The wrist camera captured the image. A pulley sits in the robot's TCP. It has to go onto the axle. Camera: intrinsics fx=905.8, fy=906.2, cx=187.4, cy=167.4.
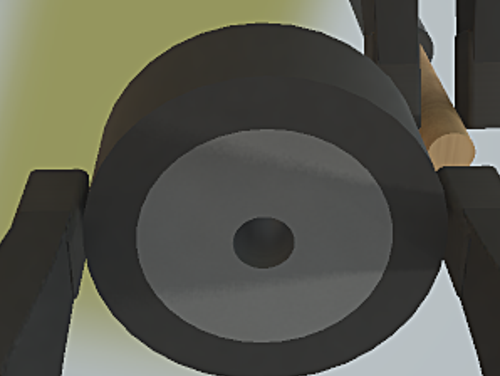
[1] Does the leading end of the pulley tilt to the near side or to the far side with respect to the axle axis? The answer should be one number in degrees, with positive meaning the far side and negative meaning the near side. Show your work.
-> Leading end at (258, 172)
20 mm back along its center line: (263, 239)
If it were straight, that would be at (263, 239)
The difference has a component of 0.2 px to the near side
At about 5.7 px/mm, that's 0.2 / 5.7 = 0.0 mm
Its tail end leans asin(0.0 / 20) = 0° that way
Answer: 0
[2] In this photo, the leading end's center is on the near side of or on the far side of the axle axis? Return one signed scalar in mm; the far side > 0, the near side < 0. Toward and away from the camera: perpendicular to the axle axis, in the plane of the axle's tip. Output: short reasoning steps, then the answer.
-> Leading end at (258, 172), axle at (451, 154)
Gap along the axis ≈ 18.5 mm
Pushed straight on, it lands at (253, 123)
Its miss has a component of 84.1 px to the near side
Scale that way ≈ 4.72 px/mm
Offset = 84.1 / 4.72 = 17.8 mm
Answer: -17.8
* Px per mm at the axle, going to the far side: 4.6
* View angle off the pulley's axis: 30 degrees
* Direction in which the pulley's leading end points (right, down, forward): [0.03, -0.49, 0.87]
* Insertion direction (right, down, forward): [0.03, -0.49, 0.87]
